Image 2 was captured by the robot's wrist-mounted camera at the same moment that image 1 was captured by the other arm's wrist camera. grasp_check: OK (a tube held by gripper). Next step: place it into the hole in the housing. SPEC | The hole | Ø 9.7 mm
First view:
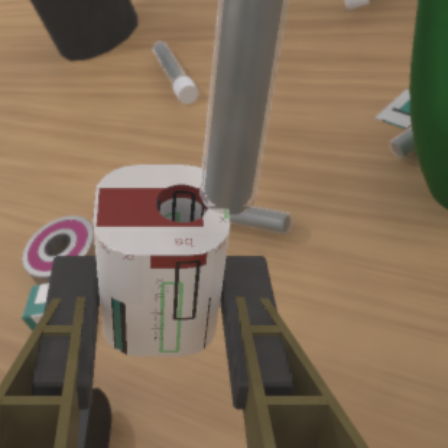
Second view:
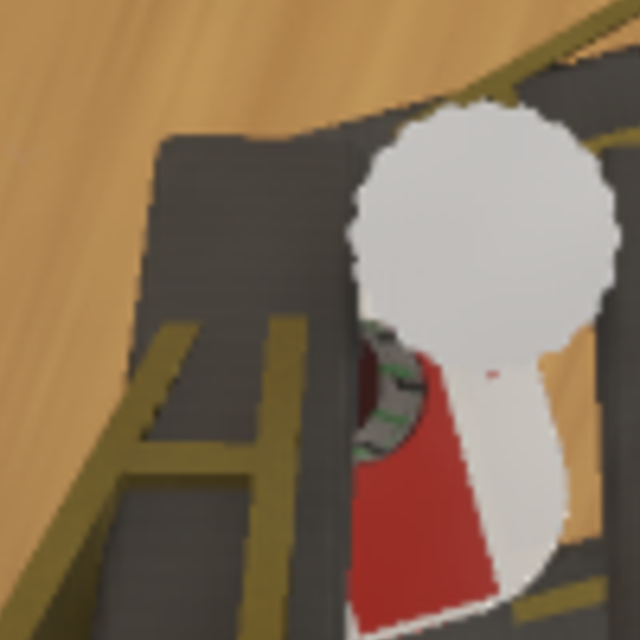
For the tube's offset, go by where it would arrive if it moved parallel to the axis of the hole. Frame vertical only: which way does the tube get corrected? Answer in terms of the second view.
Toward the bottom
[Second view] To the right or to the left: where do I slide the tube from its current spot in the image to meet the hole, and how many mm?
To the left, 6.0 mm
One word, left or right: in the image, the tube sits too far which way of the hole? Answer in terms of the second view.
right
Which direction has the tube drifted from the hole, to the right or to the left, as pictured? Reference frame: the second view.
It has drifted to the right.
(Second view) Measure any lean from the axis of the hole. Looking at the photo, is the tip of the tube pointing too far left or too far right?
It's pointing too far right.
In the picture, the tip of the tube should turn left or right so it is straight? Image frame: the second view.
left
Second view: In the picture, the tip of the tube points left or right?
right
